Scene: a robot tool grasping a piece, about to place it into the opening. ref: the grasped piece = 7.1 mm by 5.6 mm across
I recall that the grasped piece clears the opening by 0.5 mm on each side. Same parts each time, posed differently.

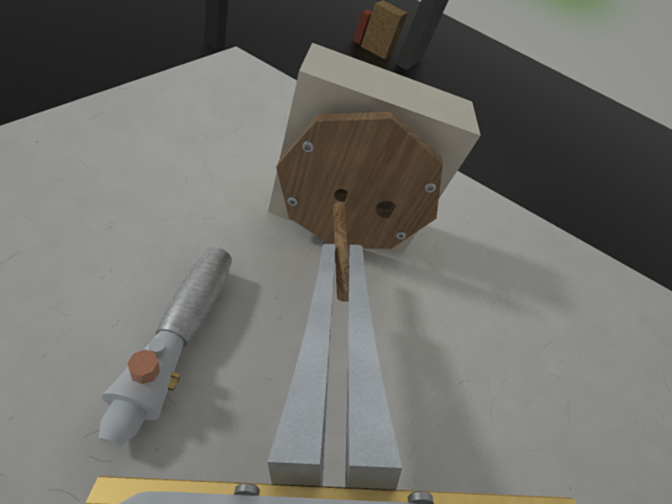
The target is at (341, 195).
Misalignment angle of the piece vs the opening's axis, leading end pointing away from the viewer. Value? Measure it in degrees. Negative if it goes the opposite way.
-2
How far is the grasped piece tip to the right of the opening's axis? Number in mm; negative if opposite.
0
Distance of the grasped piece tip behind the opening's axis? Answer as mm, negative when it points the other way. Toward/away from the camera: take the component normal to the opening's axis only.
-2
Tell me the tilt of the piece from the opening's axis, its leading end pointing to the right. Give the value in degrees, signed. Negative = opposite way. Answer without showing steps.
-9
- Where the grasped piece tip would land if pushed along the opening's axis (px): (343, 192)
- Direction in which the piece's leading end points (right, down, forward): [-0.03, -0.77, 0.64]
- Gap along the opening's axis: 11 mm

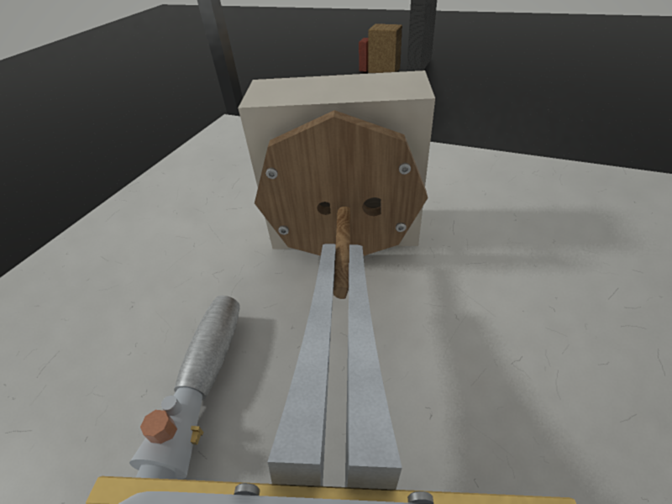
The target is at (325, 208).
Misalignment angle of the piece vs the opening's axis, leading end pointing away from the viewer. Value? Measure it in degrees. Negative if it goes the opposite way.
0
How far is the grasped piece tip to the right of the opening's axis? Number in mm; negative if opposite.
10
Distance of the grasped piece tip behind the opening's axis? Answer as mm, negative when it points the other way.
-1
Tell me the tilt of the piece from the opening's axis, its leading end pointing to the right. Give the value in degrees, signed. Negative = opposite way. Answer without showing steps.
0
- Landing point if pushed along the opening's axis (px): (345, 207)
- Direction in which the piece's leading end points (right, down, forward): [0.04, -0.69, 0.72]
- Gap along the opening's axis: 4 mm

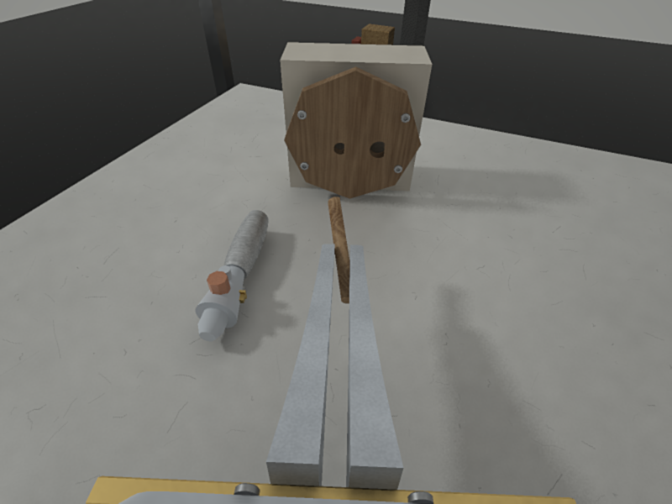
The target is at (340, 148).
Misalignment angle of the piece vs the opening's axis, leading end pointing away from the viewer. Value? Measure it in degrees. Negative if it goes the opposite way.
-14
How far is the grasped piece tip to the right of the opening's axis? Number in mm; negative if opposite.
-1
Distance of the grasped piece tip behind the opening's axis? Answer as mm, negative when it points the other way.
-11
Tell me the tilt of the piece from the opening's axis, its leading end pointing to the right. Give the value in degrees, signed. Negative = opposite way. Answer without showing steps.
-9
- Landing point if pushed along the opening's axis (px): (339, 132)
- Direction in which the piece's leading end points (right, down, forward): [-0.12, -0.84, 0.53]
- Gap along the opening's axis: 70 mm

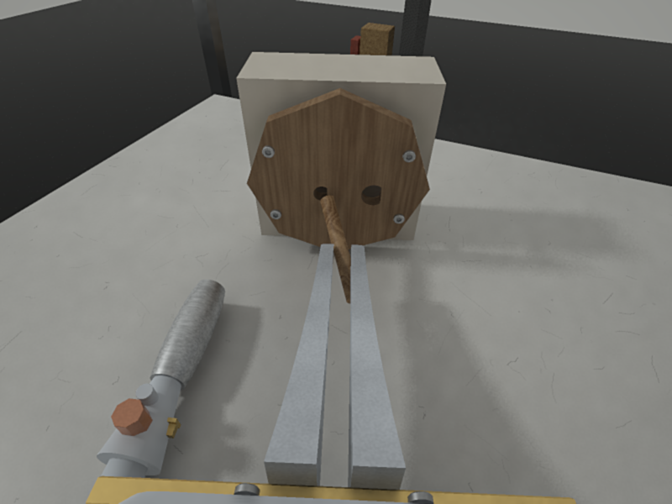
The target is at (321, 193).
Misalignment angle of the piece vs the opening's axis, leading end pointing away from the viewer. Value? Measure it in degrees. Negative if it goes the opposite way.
-16
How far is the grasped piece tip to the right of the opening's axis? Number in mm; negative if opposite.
3
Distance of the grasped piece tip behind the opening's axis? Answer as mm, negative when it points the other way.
1
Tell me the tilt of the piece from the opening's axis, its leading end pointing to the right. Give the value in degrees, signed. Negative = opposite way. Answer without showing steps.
-17
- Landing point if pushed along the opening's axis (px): (328, 196)
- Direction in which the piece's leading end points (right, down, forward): [-0.23, -0.86, 0.47]
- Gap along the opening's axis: 2 mm

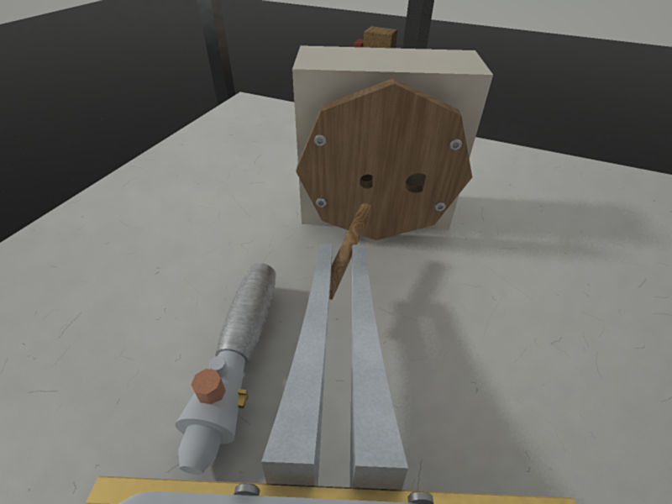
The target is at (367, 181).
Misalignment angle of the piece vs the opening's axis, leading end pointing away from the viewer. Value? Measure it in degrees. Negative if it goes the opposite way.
-6
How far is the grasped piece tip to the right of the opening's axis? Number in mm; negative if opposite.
-1
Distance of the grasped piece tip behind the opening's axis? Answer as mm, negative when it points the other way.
7
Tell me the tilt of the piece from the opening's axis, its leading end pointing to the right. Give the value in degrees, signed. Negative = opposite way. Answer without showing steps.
19
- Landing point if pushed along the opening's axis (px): (366, 193)
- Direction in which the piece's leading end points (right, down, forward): [0.35, -0.73, 0.59]
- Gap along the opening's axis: 13 mm
